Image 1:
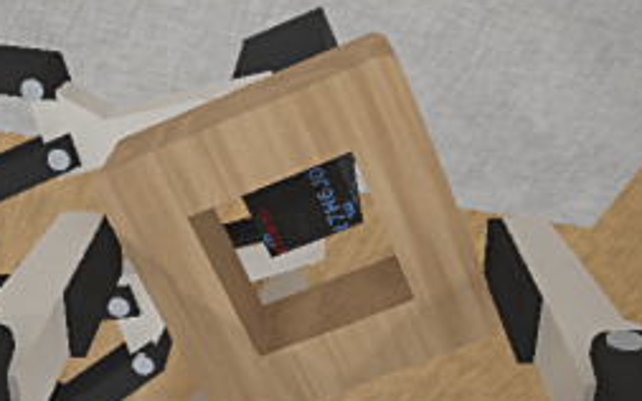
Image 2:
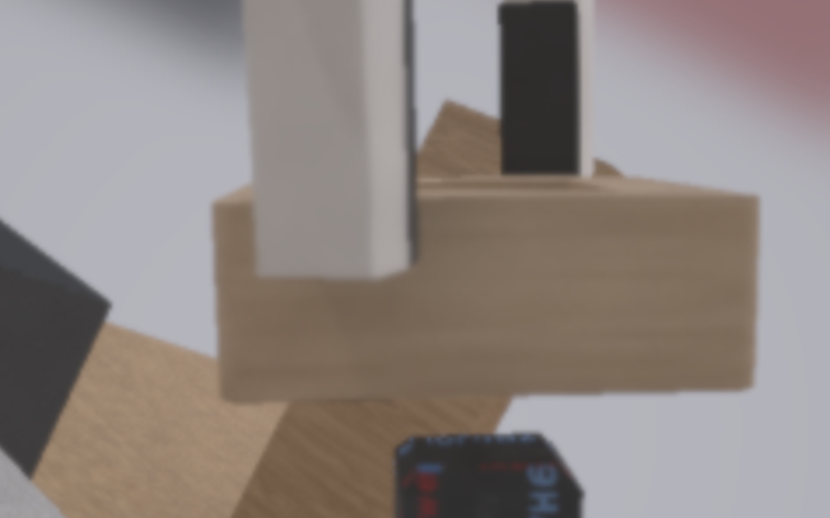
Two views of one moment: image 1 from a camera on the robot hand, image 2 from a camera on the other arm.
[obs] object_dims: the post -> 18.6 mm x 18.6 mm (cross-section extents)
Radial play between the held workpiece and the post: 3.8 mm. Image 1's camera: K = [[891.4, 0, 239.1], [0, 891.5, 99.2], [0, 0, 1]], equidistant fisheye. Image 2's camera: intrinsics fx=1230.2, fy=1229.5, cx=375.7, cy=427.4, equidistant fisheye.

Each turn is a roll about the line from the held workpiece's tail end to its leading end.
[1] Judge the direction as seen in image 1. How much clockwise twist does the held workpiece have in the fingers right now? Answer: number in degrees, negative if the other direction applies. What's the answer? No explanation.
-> -24
